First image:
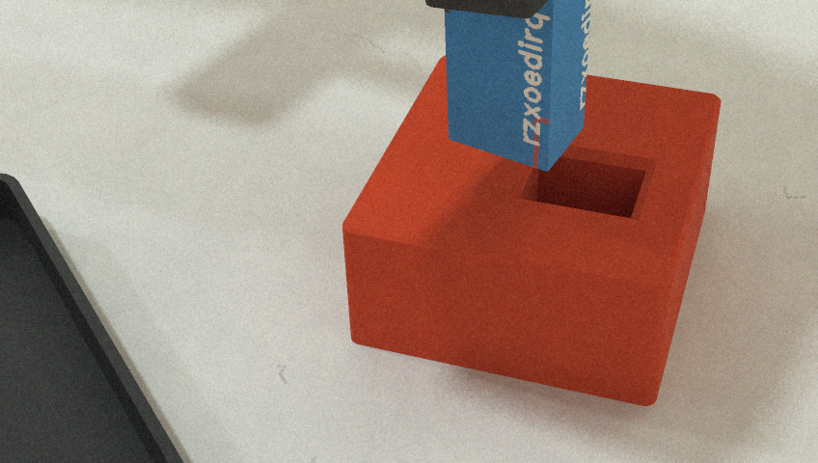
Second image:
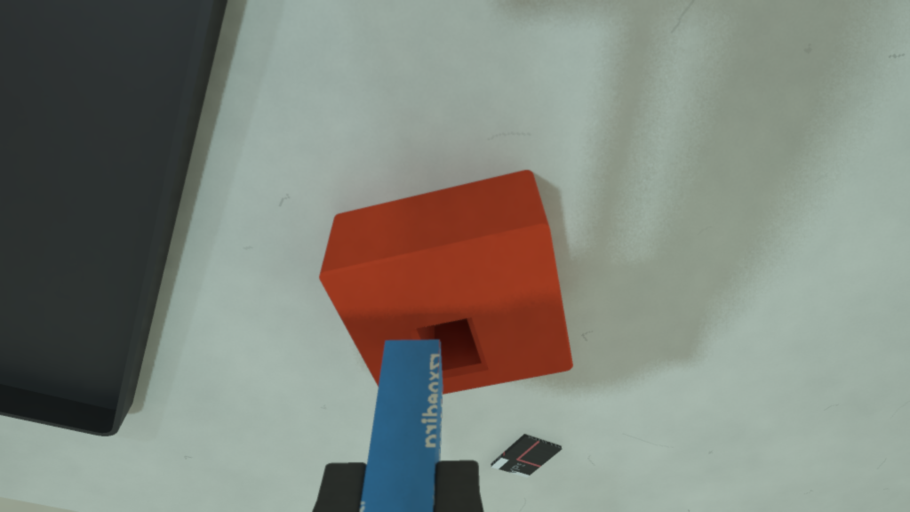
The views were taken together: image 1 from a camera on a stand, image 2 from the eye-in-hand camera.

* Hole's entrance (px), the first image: (583, 177)
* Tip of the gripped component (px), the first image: (516, 135)
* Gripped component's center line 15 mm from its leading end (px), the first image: (517, 74)
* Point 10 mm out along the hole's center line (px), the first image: (586, 139)
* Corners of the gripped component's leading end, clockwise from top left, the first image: (488, 101), (579, 130), (546, 171), (452, 140)
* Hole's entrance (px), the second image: (450, 350)
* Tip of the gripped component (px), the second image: (415, 363)
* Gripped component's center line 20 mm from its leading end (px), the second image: (410, 418)
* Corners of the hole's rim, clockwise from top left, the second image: (415, 332), (467, 322), (482, 367), (434, 376)
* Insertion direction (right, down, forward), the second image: [-0.04, -0.62, 0.78]
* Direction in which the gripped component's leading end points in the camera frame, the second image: [0.00, -0.63, 0.78]
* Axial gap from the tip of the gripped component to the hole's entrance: 13.9 mm
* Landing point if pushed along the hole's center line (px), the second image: (416, 330)
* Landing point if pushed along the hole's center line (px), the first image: (514, 190)
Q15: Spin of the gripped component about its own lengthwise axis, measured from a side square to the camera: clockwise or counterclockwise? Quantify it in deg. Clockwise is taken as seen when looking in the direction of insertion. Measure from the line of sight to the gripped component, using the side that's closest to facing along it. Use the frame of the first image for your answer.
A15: 27° clockwise
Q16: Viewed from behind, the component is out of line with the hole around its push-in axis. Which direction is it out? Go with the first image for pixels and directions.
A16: Clockwise
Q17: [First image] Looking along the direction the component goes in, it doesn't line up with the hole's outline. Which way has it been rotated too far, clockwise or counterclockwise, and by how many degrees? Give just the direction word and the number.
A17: clockwise 13
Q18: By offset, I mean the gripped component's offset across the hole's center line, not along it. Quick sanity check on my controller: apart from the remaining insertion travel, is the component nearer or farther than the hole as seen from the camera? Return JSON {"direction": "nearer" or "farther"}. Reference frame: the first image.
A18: {"direction": "nearer"}
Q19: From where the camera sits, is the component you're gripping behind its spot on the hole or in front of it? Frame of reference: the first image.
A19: In front
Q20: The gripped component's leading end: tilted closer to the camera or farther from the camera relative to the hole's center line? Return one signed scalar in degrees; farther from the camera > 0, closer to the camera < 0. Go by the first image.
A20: 3
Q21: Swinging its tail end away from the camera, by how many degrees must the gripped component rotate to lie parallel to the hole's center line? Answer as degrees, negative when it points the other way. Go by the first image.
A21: 3
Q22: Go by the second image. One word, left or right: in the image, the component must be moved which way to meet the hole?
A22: right
